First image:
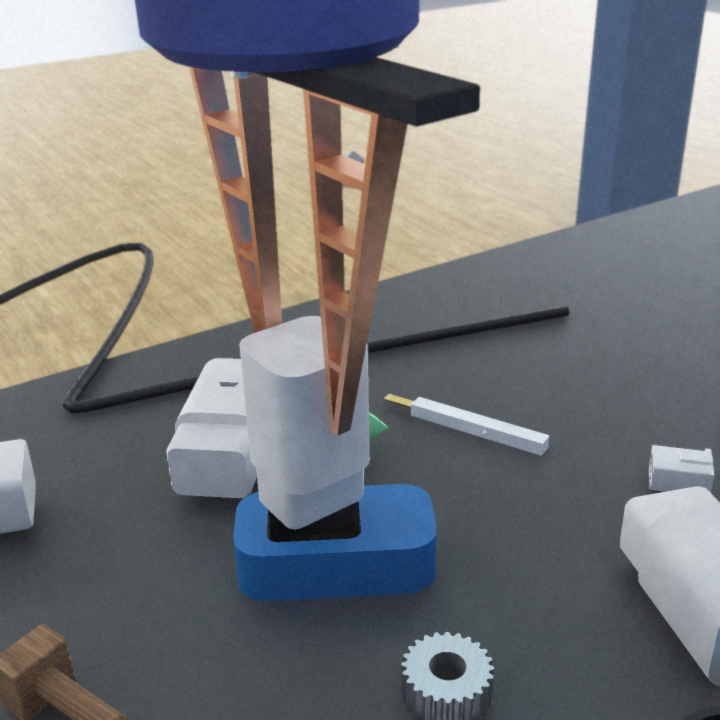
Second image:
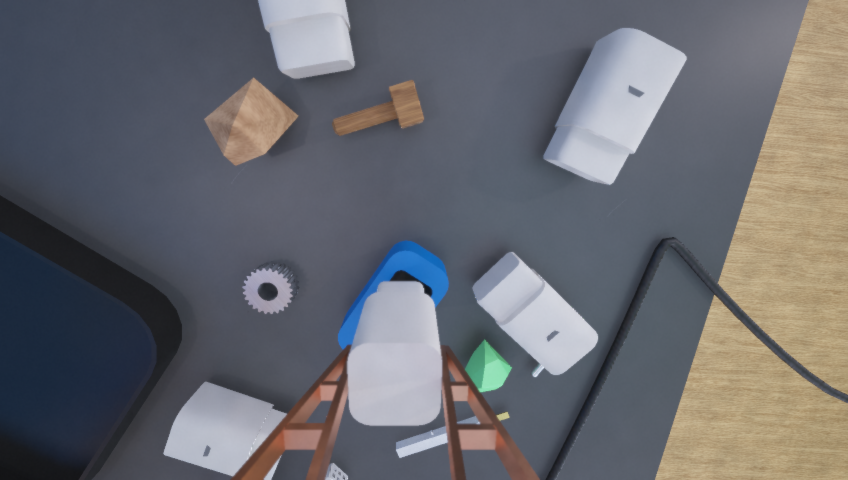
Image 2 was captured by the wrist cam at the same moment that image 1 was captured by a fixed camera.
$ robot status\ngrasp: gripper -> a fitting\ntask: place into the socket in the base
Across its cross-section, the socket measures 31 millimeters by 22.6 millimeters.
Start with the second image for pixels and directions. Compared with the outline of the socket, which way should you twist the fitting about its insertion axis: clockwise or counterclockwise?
Twist it clockwise.
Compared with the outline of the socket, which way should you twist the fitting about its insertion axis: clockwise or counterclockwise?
Twist it clockwise.
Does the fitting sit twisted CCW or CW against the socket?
It sits twisted 33.4° CCW.
